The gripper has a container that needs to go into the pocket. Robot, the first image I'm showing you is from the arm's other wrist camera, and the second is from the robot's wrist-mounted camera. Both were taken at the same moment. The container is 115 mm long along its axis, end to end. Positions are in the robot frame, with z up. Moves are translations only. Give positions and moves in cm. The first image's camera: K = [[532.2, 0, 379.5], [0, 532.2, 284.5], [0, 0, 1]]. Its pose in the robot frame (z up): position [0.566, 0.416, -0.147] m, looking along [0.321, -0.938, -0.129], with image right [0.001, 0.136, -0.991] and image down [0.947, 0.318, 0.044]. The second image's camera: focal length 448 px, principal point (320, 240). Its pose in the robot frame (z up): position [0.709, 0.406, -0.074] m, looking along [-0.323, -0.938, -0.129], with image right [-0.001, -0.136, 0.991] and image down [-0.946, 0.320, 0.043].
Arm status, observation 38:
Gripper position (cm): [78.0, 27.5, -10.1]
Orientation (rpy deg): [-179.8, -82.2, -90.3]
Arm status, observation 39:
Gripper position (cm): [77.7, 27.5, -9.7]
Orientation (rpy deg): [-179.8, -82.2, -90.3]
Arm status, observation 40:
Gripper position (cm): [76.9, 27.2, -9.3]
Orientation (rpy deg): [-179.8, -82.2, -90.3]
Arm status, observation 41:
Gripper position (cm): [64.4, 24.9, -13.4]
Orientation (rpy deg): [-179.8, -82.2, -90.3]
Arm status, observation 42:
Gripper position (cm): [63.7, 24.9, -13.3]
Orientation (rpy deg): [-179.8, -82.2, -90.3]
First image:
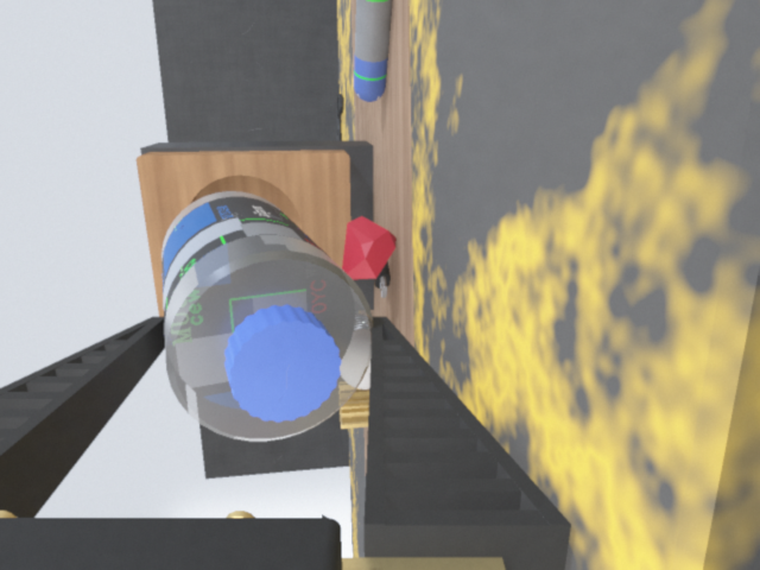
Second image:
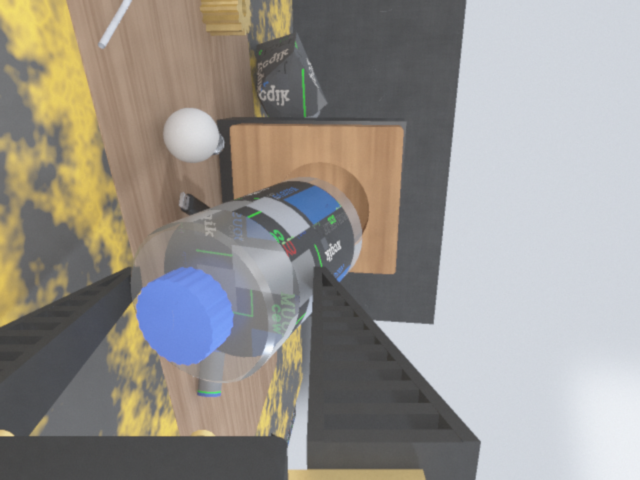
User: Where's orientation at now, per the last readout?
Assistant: [-179.8, -82.2, -90.3]

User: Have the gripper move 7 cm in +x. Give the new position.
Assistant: [70.7, 24.9, -13.3]

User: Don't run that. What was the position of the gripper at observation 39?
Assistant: [77.7, 27.5, -9.7]

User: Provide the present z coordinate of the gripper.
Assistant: -13.3 cm

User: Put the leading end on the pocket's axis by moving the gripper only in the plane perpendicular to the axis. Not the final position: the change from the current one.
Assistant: [0.0, 0.0, 0.0]
